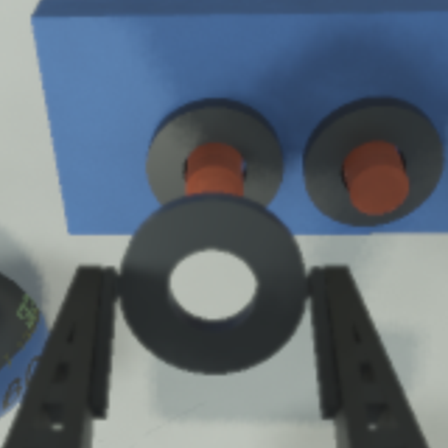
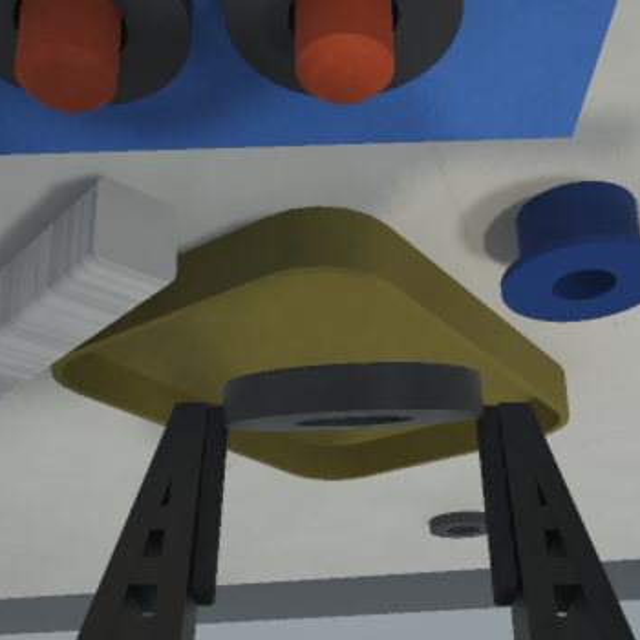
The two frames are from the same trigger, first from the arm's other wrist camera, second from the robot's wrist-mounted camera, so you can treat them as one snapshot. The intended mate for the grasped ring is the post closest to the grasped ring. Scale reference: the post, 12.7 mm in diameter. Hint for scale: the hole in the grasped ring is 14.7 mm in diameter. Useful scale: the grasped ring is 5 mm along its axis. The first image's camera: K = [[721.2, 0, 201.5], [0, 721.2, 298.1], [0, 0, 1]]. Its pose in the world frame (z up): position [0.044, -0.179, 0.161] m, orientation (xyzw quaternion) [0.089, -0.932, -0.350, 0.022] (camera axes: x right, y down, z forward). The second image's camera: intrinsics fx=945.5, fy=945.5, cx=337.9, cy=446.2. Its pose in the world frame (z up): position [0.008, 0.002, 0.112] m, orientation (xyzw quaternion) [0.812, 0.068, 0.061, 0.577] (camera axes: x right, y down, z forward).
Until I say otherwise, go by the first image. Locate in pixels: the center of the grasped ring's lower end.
(213, 280)
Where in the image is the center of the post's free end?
(214, 195)
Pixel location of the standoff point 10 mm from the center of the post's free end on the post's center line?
(213, 221)
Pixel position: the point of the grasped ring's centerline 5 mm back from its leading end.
(212, 292)
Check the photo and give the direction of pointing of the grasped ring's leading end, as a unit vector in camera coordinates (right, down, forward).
[0.04, -0.42, 0.91]
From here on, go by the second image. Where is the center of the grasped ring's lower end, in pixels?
(352, 380)
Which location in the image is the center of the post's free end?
(345, 79)
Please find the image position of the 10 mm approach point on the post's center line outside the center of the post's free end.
(347, 145)
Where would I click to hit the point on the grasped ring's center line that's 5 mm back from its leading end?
(353, 420)
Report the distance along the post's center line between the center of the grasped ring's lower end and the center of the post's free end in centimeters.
3.84 cm
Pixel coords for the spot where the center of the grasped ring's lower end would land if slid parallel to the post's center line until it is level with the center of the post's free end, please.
(344, 118)
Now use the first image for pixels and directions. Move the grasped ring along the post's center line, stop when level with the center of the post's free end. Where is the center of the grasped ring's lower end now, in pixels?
(214, 164)
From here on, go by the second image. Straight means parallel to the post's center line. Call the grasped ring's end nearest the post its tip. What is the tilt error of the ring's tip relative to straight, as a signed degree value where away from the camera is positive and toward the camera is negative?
-16°
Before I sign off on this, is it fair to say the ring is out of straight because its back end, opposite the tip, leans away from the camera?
Yes
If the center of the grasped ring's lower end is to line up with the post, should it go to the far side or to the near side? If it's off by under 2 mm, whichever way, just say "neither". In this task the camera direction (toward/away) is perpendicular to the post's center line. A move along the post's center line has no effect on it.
Near side
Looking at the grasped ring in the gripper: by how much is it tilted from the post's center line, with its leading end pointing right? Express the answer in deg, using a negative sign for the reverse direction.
-1
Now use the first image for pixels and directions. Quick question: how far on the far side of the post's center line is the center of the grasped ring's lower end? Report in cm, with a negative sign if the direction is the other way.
-0.77
